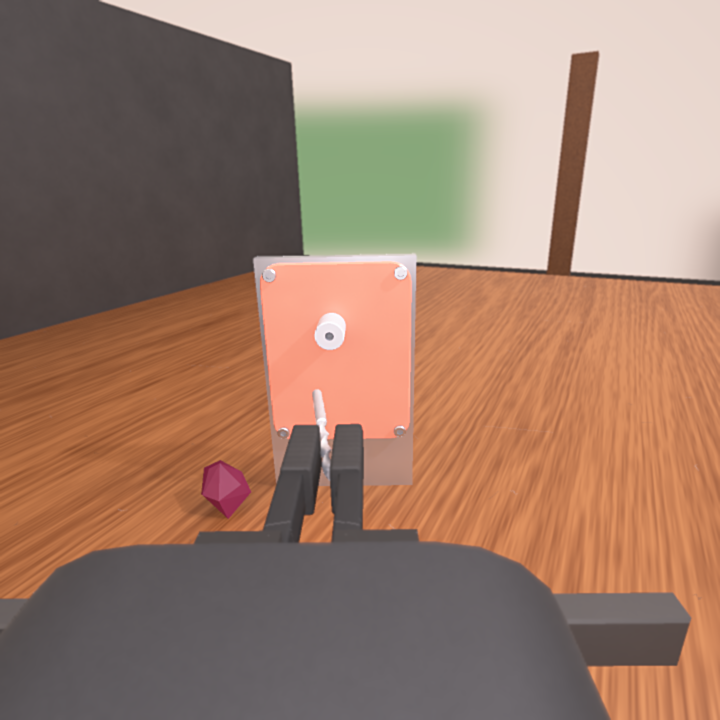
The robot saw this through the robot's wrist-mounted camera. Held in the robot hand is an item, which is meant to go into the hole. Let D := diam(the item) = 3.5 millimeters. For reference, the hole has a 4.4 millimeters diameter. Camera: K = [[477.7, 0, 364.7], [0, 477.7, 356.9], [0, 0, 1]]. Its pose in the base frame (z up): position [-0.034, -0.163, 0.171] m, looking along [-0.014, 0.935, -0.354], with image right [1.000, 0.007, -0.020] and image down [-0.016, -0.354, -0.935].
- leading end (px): (316, 393)
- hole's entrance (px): (329, 336)
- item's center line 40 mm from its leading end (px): (326, 450)
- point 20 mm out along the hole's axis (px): (325, 350)
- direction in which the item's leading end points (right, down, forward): [-0.16, -0.34, 0.93]
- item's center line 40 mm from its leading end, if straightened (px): (302, 452)

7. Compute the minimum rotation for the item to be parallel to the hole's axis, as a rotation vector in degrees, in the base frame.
[0, 0, -10]

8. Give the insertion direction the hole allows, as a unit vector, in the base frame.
[0.00, 1.00, 0.00]

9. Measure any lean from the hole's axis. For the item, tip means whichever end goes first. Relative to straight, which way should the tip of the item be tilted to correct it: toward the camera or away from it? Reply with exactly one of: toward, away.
toward

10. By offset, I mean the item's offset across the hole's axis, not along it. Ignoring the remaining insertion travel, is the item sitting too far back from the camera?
Yes.

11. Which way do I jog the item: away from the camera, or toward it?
toward

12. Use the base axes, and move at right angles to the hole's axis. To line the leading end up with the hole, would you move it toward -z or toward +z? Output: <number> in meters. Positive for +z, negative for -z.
0.0020

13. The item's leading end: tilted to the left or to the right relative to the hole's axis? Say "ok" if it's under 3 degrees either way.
left

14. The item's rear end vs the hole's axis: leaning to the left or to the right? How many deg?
right, 9 degrees
